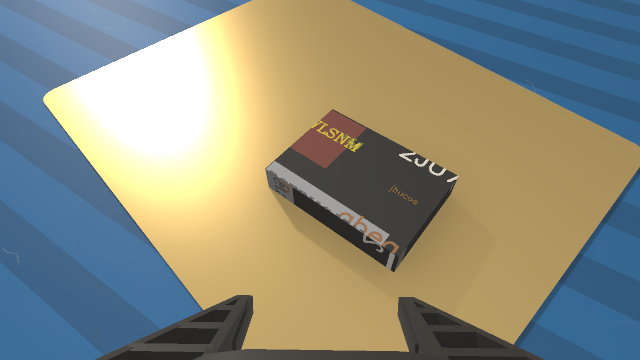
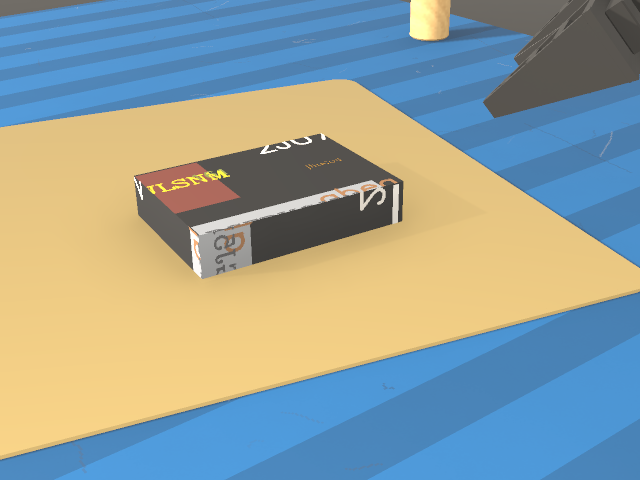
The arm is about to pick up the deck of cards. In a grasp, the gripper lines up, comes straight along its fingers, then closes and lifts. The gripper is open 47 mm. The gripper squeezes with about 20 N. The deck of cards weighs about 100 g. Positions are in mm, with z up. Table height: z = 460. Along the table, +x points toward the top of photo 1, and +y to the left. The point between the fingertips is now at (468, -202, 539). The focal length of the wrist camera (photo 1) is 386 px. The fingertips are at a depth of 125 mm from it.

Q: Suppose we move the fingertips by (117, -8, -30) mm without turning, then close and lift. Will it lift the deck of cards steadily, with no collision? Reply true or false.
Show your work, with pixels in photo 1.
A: Open fingertips: (296, 120) and (379, 120)
Their height above the table: 49 mm
Way in: clear.
Between the pads: nothing. They close 36 mm to the side of it.
Answer: false

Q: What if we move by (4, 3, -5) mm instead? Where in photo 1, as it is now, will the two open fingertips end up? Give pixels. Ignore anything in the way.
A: (246, 297) and (384, 299)

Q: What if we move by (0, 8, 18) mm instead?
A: (216, 282) and (379, 284)

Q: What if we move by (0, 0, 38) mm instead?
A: (230, 250) and (421, 252)

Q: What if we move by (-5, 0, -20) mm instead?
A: (259, 337) and (391, 338)

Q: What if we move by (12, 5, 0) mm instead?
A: (242, 270) and (379, 271)

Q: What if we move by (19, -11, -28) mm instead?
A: (294, 282) and (409, 284)
